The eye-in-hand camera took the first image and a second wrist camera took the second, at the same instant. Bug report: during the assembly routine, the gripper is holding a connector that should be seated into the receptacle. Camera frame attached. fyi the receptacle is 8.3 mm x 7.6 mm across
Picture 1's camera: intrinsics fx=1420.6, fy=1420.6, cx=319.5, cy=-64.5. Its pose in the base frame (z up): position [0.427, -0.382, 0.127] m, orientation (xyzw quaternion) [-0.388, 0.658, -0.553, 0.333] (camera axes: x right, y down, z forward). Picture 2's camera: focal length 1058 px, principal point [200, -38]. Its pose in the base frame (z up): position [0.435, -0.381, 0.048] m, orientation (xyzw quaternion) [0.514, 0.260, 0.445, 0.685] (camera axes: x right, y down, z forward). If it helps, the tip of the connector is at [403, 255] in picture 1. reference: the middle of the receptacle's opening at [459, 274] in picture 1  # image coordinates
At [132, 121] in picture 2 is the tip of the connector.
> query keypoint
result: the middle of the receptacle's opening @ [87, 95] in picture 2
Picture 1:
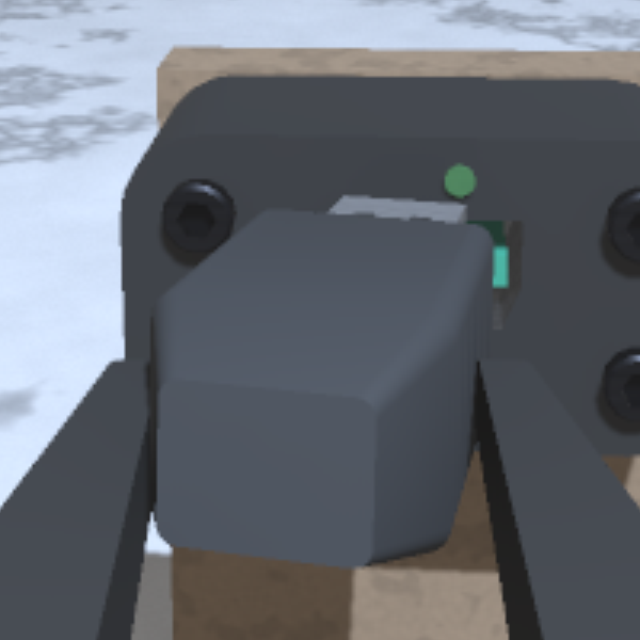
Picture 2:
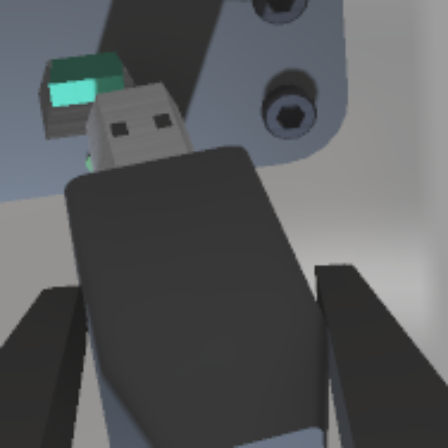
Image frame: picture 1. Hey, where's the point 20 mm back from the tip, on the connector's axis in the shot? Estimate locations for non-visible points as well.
[342, 349]

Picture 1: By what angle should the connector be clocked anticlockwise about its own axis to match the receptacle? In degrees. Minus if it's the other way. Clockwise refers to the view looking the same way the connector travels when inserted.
1

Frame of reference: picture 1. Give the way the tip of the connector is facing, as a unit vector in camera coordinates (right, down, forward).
[0.21, -0.02, 0.98]

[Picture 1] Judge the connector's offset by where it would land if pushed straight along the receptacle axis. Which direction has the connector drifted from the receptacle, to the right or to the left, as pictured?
It has drifted to the left.

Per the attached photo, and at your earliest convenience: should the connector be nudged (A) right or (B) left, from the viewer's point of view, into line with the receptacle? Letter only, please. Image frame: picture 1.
A

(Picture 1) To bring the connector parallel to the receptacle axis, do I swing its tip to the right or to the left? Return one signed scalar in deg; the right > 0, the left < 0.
-8

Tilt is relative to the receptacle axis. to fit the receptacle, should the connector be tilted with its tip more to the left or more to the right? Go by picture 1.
left

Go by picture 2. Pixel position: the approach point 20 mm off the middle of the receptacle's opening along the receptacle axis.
[84, 224]

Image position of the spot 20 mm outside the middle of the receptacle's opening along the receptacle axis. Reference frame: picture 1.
[464, 426]

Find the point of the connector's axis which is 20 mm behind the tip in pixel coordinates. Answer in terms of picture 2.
[184, 285]

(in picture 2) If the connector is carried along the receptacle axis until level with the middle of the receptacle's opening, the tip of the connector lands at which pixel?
[131, 111]

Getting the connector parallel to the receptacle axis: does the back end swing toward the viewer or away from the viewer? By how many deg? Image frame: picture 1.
8° away

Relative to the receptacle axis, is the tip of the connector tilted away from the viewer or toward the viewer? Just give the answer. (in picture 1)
away

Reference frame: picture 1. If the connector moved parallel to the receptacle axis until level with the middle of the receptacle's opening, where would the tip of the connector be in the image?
[404, 243]

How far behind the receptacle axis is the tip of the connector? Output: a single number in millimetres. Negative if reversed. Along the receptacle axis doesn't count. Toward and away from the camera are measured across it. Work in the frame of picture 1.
-2.1

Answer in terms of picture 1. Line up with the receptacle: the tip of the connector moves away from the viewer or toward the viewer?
away
